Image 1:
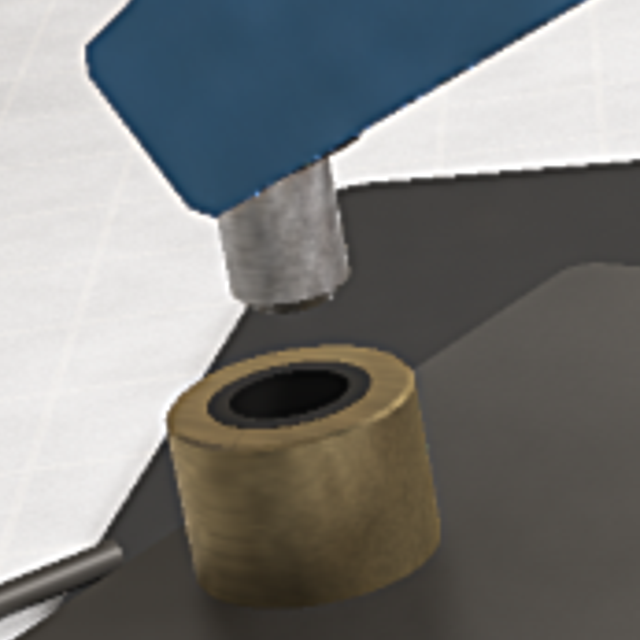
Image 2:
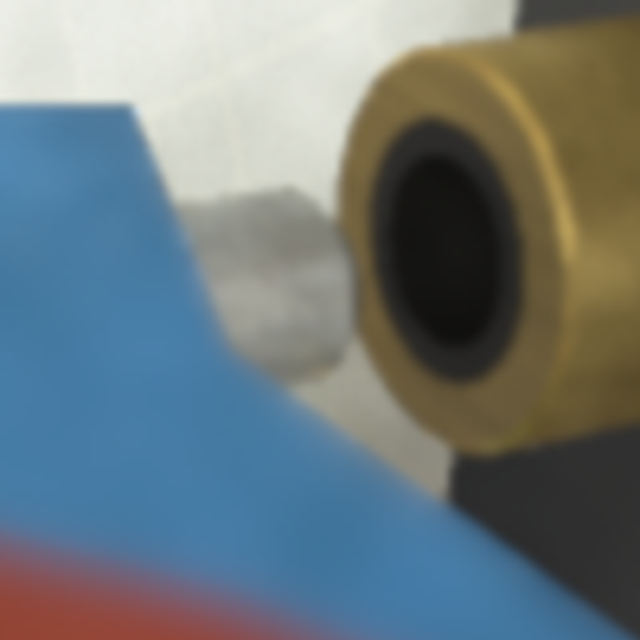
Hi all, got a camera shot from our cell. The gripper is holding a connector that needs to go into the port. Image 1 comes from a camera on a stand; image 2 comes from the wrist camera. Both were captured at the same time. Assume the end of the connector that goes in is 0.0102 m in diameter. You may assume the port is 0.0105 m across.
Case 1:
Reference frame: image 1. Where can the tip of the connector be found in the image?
(293, 297)
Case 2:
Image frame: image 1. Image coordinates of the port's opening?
(289, 394)
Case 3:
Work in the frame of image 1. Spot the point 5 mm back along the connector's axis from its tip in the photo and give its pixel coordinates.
(283, 243)
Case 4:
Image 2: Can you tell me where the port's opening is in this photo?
(444, 251)
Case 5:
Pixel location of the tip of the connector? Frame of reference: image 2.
(322, 281)
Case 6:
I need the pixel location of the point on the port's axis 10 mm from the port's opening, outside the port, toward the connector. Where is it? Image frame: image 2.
(284, 279)
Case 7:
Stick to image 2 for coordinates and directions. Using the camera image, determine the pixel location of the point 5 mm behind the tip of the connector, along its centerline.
(239, 295)
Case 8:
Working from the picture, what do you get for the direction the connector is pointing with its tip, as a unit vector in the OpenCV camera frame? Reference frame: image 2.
[0.88, -0.17, 0.44]
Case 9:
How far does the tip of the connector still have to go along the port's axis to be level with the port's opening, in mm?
8.9 mm
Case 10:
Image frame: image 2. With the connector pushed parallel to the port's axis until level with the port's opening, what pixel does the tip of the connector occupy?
(467, 256)
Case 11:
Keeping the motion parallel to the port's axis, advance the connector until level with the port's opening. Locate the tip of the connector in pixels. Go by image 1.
(310, 394)
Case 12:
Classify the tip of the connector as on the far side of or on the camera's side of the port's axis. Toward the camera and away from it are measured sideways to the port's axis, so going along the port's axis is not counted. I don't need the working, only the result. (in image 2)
Camera's side
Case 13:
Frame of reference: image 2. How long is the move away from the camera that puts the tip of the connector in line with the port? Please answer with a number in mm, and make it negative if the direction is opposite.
1.9
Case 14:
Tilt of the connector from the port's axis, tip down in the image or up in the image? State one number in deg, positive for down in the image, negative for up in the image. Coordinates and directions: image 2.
0
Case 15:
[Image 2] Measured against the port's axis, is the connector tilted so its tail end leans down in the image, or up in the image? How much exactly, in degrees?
0°
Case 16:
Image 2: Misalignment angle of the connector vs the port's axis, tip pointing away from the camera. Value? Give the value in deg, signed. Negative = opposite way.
0
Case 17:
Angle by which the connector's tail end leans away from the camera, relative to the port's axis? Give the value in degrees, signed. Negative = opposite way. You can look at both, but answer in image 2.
0
